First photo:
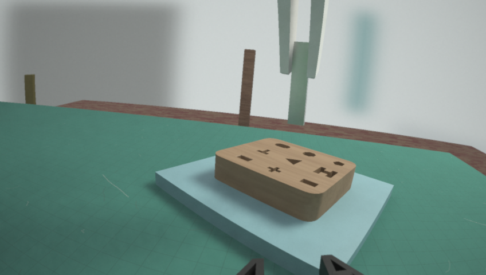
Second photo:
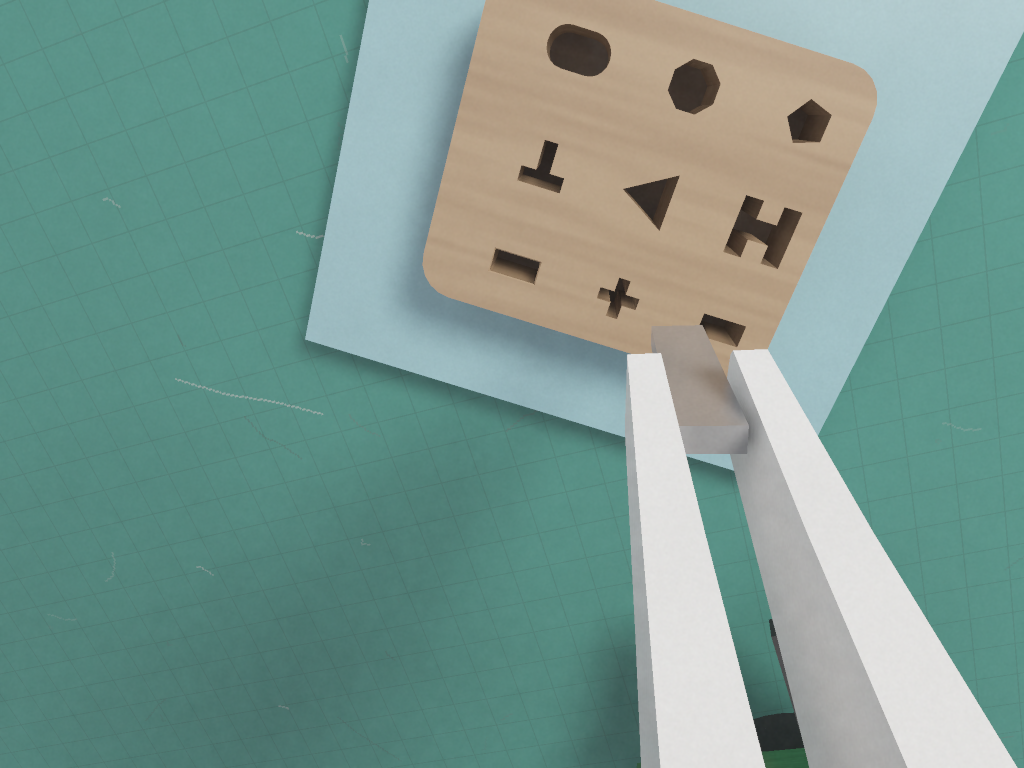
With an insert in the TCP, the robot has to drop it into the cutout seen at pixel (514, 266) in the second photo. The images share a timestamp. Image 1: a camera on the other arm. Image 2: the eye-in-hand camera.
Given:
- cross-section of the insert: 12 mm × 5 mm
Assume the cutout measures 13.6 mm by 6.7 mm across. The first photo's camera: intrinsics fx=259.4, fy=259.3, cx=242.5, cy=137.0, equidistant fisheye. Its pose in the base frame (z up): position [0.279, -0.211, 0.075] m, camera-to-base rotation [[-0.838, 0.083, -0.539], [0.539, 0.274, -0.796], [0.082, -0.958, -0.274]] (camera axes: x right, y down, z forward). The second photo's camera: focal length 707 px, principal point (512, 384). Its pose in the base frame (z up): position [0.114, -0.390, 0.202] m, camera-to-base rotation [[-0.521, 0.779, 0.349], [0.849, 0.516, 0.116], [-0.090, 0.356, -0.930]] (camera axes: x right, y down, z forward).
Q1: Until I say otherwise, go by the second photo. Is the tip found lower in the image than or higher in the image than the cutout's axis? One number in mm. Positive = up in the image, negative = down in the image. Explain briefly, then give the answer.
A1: Tip at (676, 335), cutout at (514, 266)
Gap along the axis ≈ 38.8 mm
Pushed straight in, it lands at (659, 296)
Its miss has a component of 27.1 px down in the image
Scale that way ≈ 3.38 px/mm
Offset = 27.1 / 3.38 = 8.0 mm
Answer: -8.0
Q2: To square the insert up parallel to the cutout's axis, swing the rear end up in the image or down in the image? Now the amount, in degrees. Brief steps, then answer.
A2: Tip at (676, 335)
50 mm back along its center line: (702, 416)
If it were straight, that would be at (712, 419)
The difference has a component of 2.8 px up in the image
At about 5.28 px/mm, that's 2.8 / 5.28 = 0.5 mm
Its rear end leans asin(0.5 / 50) = 1° that way, so its tip points down in the image
Answer: 1° down
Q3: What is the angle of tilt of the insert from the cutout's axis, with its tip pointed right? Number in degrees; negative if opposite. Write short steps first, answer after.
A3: Tip at (676, 335)
50 mm back along its center line: (702, 416)
If it were straight, that would be at (712, 419)
The difference has a component of 10.8 px left
At about 5.84 px/mm, that's 10.8 / 5.84 = 1.8 mm
Its rear end leans asin(1.8 / 50) = 2° that way, so its tip points right
Answer: +2
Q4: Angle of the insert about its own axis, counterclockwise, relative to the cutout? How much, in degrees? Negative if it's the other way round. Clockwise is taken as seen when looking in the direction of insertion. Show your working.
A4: Across its tip, its midline runs from (651, 336) to (702, 335)
Matched to the cutout, that would run from (652, 328) to (700, 343)
So it's rolled about 20° counterclockwise
Answer: +20
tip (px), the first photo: (295, 124)
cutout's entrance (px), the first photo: (244, 157)
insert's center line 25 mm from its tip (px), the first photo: (298, 90)
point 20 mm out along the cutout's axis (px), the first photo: (246, 135)
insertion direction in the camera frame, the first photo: [-0.08, 0.96, 0.27]
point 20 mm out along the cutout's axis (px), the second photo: (508, 281)
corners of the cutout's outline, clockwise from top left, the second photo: (495, 248), (540, 262), (533, 284), (489, 270)
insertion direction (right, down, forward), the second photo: [0.09, -0.36, 0.93]
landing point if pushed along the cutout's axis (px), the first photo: (288, 172)
